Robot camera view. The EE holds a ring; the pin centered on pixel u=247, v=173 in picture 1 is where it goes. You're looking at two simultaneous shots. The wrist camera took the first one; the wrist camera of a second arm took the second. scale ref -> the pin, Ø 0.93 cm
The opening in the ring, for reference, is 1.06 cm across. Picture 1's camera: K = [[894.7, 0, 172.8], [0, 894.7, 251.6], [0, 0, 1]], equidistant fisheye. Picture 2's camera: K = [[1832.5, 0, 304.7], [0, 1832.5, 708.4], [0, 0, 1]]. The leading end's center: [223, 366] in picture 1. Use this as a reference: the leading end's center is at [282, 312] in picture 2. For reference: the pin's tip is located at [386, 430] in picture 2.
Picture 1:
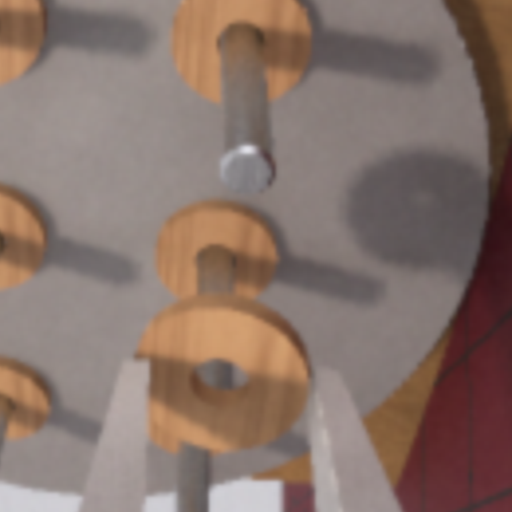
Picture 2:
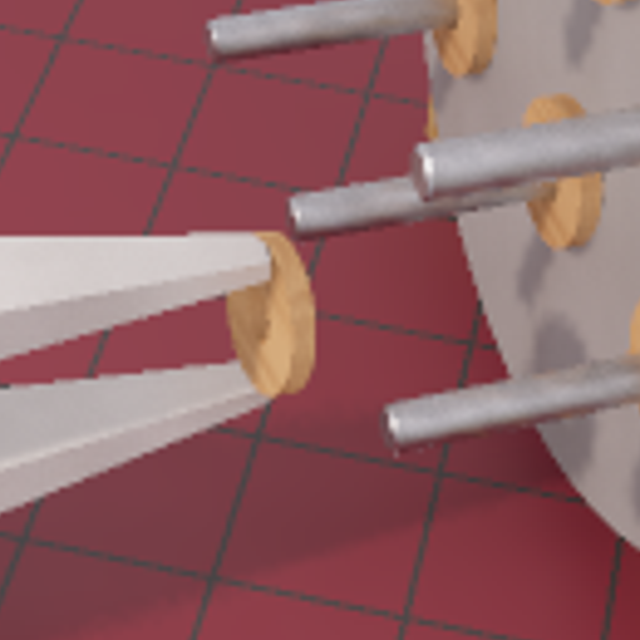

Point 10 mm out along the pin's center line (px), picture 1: [249, 205]
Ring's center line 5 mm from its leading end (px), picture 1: [219, 383]
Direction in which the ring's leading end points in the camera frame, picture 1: [0.18, -0.48, 0.86]
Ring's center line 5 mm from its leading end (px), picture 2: [258, 315]
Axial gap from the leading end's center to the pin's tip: 9.7 mm
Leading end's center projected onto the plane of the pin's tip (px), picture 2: [329, 303]
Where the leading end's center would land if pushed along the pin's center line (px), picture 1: [223, 331]
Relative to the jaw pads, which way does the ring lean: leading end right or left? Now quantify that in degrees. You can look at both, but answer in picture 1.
Can't tell exactly from this view: probably between 3 deg right and 35 deg right. I'd look again from closer, or from another side.
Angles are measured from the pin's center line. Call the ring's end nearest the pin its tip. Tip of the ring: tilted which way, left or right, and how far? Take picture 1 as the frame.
7° to the right
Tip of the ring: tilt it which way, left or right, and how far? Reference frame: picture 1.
7° to the left
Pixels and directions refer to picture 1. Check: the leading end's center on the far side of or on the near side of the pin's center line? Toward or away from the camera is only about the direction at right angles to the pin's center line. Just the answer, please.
Far side
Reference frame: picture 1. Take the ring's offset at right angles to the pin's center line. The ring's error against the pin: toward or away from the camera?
Away
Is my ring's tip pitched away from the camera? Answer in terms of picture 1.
Yes.
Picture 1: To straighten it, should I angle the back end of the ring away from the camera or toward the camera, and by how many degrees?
Away from the camera, 6 degrees
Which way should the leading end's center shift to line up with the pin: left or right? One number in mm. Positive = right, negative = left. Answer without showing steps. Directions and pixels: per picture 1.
4.6
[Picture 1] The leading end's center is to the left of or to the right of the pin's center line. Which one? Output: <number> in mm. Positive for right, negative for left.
-4.6
